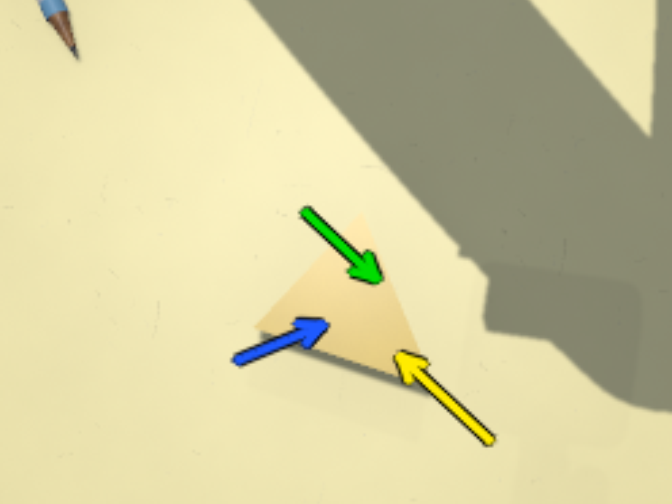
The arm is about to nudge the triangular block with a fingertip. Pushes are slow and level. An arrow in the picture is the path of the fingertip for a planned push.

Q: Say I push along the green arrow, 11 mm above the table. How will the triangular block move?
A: It slides, and turns clockwise by about 50° (seen from above).
